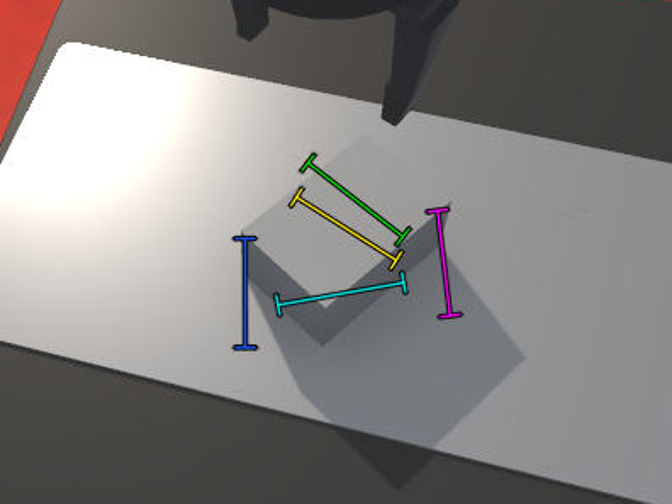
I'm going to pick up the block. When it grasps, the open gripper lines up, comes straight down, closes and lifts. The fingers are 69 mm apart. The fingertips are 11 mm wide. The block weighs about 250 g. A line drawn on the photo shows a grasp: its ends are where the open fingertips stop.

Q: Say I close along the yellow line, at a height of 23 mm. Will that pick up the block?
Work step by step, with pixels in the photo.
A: Open fingertips: (296, 197) and (396, 260)
Way in: a finger hits the block at (413, 233).
Answer: No
